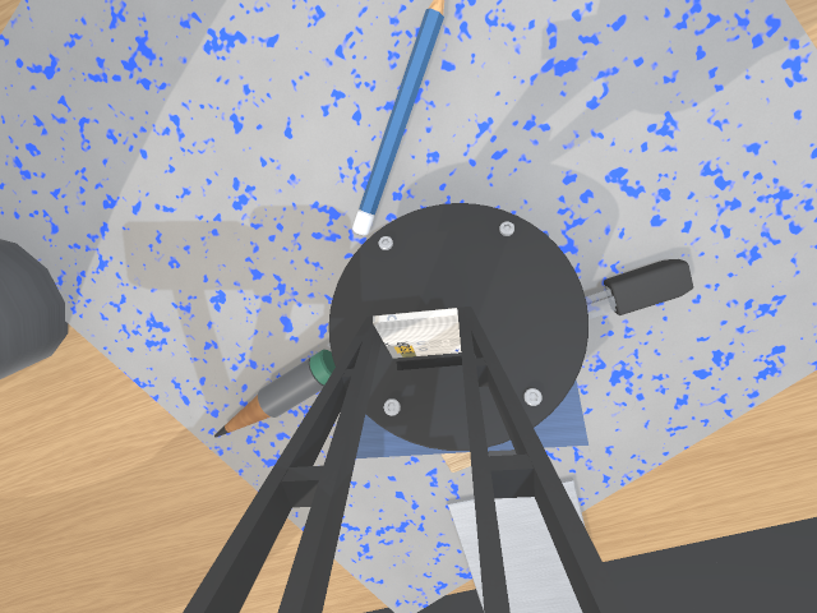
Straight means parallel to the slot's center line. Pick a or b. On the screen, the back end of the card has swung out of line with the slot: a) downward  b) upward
b
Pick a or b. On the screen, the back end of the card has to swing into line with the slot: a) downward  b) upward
a
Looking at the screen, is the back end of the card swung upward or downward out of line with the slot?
upward
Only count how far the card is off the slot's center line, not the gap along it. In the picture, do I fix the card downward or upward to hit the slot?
Fix it downward in the picture.
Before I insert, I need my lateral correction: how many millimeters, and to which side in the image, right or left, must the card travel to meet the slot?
0.8 mm, right
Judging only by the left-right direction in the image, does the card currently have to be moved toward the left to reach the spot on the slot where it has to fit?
No
